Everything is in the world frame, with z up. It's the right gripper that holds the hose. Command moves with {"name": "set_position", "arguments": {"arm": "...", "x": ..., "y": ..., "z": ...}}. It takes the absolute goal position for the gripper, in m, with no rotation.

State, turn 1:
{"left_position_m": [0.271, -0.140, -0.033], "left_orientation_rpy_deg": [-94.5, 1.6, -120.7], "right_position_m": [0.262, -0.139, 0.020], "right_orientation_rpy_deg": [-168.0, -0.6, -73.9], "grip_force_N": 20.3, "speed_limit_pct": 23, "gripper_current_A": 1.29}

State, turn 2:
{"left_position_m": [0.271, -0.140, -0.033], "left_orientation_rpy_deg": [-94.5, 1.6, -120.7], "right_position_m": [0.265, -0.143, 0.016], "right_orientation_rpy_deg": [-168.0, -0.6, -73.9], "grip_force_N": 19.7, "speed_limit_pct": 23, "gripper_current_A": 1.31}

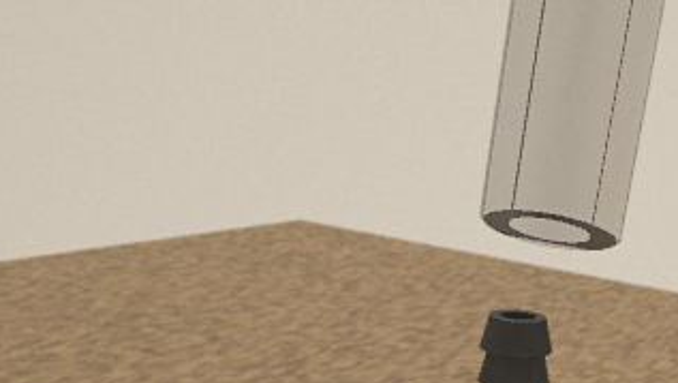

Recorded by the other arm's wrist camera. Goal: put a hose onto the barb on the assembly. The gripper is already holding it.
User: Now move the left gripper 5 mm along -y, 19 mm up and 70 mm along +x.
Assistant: {"name": "set_position", "arguments": {"arm": "left", "x": 0.341, "y": -0.145, "z": -0.014}}
